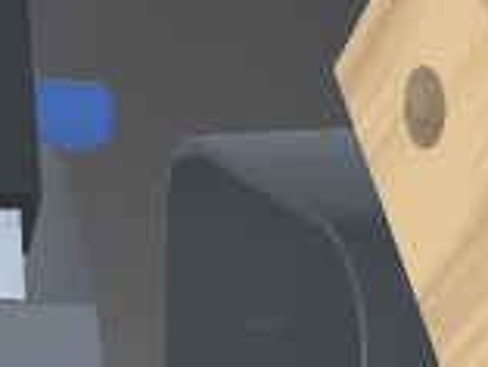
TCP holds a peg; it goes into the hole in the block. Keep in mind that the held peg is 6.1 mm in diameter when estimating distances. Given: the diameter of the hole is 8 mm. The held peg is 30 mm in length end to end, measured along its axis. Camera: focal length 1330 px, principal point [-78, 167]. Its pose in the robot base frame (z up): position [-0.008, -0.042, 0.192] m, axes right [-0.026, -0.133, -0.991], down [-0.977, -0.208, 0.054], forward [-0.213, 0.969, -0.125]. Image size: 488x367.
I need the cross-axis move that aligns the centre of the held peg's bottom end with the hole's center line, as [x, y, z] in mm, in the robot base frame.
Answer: [-0.5, -0.6, 0.0]
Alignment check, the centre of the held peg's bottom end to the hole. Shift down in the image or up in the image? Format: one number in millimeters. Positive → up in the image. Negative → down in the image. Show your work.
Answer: Tip at [108, 116], hole at [423, 107]
Gap along the axis ≈ 30.5 mm
Pushed straight in, it lands at [421, 101]
Its miss has a component of 6.4 px up in the image
Scale that way ≈ 10.57 px/mm
Offset = 6.4 / 10.57 = 0.6 mm
So: -0.6
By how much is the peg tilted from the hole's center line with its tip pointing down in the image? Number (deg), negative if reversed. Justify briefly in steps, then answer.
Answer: Tip at [108, 116]
10 mm back along its center line: [2, 109]
If it were straight, that would be at [1, 122]
The difference has a component of 12.4 px up in the image
At about 11.01 px/mm, that's 12.4 / 11.01 = 1.1 mm
Its back end leans asin(1.1 / 10) = 6° that way, so its tip points down in the image
So: 6
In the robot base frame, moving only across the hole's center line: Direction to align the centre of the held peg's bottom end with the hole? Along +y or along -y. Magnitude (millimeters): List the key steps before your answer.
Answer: Move down in the image ≈ 0.6 mm, along [-0.98, -0.19, 0.00]
Move farther from the camera ≈ -0.5 mm, along [-0.19, 0.98, 0.00]
y: 0.6 × -0.19 + -0.5 × 0.98 = -0.6 mm
So: -y, 0.6 mm
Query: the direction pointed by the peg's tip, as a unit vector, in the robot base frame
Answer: [-0.12, 0.02, -0.99]
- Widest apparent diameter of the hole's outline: 84 px
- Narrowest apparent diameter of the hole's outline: 42 px
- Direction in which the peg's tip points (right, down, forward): [0.98, 0.06, 0.17]
